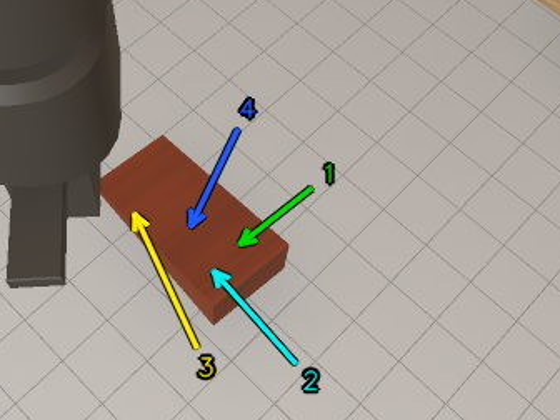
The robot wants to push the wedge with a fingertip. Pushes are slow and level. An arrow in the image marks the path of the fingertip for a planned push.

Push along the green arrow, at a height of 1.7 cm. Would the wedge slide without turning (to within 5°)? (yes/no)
no
